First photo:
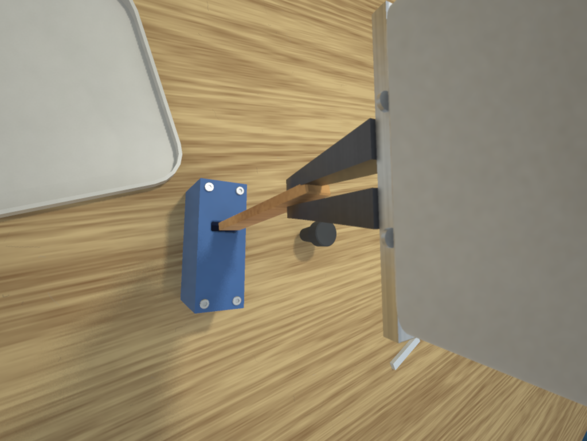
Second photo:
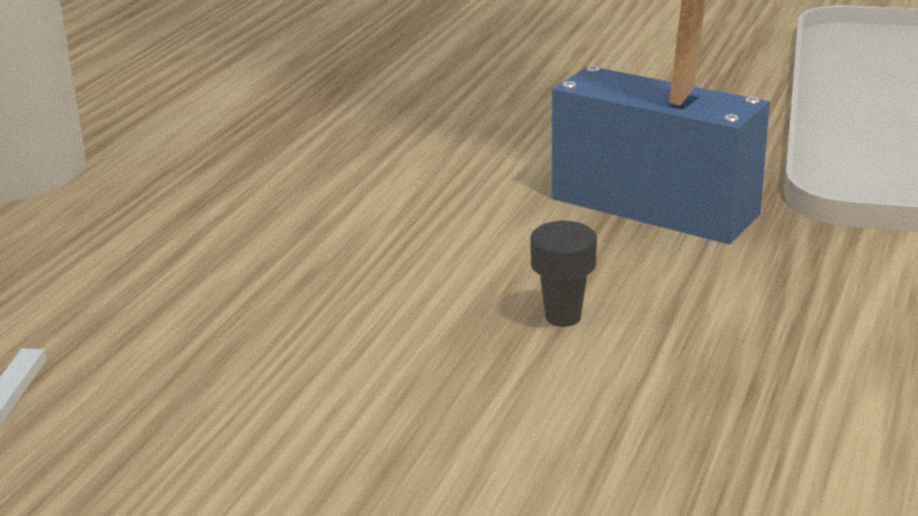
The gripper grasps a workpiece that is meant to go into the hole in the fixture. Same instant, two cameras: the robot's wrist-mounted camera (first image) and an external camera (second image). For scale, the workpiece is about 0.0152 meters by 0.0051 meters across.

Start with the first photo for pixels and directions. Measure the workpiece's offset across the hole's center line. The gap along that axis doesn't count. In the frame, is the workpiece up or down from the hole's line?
It's down from the line in the frame.
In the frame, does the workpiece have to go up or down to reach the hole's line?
It has to go up in the frame.
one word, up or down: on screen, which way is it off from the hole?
down
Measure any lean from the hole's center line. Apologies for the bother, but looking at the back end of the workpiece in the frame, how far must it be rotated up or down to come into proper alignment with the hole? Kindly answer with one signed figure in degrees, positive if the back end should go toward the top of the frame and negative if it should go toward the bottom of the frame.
-6°
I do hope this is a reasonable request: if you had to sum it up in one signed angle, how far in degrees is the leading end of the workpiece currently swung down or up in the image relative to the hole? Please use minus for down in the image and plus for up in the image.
-6°
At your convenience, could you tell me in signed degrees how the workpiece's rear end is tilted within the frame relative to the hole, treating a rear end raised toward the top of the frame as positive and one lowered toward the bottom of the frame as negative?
+6°
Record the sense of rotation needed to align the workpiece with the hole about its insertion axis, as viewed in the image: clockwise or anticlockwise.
clockwise
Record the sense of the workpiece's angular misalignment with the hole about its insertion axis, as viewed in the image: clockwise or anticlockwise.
anticlockwise
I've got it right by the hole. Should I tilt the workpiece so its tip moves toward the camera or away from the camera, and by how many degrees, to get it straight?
Tip away from the camera, 10°
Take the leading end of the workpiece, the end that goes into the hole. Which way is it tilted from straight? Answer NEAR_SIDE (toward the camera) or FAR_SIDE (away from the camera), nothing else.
NEAR_SIDE
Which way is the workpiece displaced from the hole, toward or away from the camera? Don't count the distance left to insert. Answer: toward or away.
away
